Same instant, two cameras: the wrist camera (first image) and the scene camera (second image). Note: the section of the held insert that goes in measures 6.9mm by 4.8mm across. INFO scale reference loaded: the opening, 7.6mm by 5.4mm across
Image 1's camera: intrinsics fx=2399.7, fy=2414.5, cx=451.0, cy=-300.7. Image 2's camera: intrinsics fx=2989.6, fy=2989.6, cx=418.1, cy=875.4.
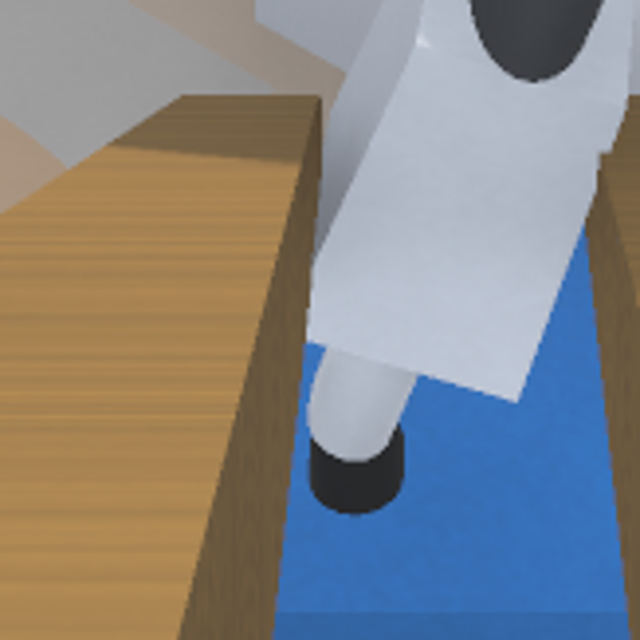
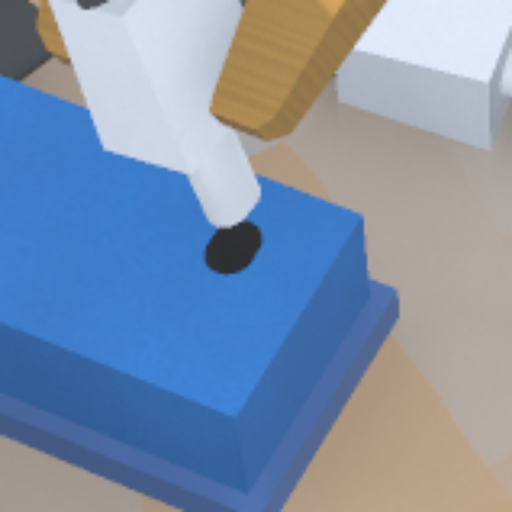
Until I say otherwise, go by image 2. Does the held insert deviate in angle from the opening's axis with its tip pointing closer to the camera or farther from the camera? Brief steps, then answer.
Tip at [235, 205]
20 mm back along its center line: [169, 64]
If it were straight, that would be at [216, 80]
The difference has a component of 27.9 px farther from the camera
At about 7.7 px/mm, that's 27.9 / 7.7 = 3.6 mm
Its tail end leans asin(3.6 / 20) = 10° that way, so its tip points closer to the camera
=> Closer

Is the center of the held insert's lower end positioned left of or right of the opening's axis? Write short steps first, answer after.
Tip at [235, 205], opening at [233, 247]
Gap along the axis ≈ 5.8 mm
Pushed straight in, it lands at [240, 239]
Its miss has a component of 7.9 px right
Scale that way ≈ 9.19 px/mm
Offset = 7.9 / 9.19 = 0.9 mm
=> Right

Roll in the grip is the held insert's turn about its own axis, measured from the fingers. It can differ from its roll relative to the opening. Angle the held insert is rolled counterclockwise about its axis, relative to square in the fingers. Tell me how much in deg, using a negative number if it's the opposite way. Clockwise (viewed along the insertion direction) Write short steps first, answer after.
Across its tip, its midline runs from [216, 227] to [253, 183]
Square in the fingers, that would run from [219, 228] to [250, 182]
So it's rolled about 7° clockwise
=> -7

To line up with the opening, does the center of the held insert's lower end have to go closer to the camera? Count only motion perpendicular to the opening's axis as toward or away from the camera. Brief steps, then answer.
Image 2: tip at [235, 205], opening at [233, 247]
Image 1: tip at [350, 410], opening at [356, 458]
Let g be the gap along the axis, d the offset away from image 2's camera, and s the offset to the right in image 2
s ≈ 0.9 mm
In image 2 it looks 4.3 mm out along the axis: 0.61 g + 0.79 d = 4.3
In image 1 it looks 2.6 mm out along the axis: 0.61 g - 0.67 d - 0.42 s = 2.6
Solving: g = 5.9 mm, d = 0.9 mm
=> Yes
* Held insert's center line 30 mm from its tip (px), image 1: [513, 29]
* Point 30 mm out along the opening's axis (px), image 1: [343, 71]
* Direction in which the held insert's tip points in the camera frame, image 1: [-0.28, 0.77, 0.57]
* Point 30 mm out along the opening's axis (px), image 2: [204, 60]
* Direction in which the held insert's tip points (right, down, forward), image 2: [0.28, 0.54, 0.79]
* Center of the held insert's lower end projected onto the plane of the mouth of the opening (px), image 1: [353, 477]
